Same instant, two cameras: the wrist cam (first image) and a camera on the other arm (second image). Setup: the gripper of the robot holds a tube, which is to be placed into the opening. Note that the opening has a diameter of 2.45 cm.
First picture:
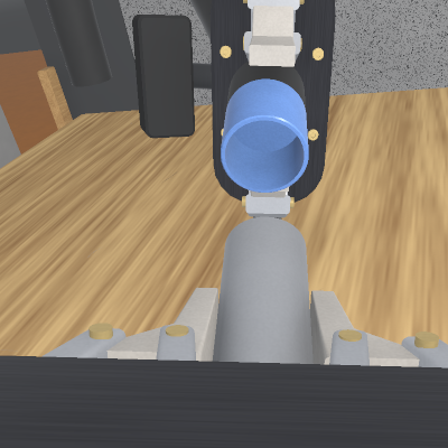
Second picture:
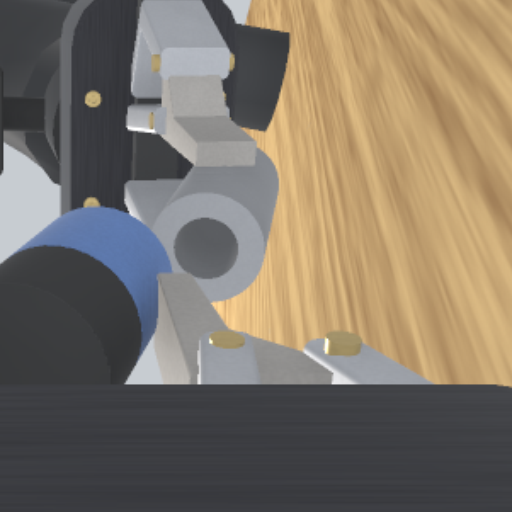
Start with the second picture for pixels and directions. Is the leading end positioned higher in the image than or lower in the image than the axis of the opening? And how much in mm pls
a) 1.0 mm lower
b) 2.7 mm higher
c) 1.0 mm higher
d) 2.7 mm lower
a
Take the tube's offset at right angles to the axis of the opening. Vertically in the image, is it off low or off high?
Low
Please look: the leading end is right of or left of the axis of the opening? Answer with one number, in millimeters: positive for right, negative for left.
15.0
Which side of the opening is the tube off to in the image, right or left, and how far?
Right, 15.0 mm
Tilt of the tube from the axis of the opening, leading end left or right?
right
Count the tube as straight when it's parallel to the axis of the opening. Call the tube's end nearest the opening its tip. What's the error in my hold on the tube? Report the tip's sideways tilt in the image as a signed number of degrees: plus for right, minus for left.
2°
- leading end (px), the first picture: (265, 250)
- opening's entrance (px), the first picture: (264, 157)
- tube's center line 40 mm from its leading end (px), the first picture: (263, 354)
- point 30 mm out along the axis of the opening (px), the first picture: (262, 217)
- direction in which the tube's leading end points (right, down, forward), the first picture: [0.02, -0.70, 0.72]
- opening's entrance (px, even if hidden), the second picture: (101, 277)
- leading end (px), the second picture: (205, 248)
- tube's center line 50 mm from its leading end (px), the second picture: (230, 192)
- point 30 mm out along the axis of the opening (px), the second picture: (140, 232)
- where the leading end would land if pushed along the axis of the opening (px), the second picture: (180, 292)
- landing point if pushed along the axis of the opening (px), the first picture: (266, 197)
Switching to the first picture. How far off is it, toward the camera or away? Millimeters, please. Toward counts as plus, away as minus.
-15.0 mm
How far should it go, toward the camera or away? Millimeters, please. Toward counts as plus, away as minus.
+15.0 mm
